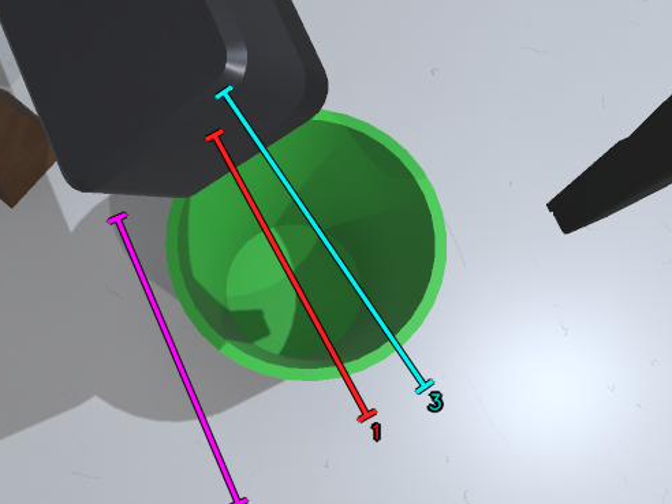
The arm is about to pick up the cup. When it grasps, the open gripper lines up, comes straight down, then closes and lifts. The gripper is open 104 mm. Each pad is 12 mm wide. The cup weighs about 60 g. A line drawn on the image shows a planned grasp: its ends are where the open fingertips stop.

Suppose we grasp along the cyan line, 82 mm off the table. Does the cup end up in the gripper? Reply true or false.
false
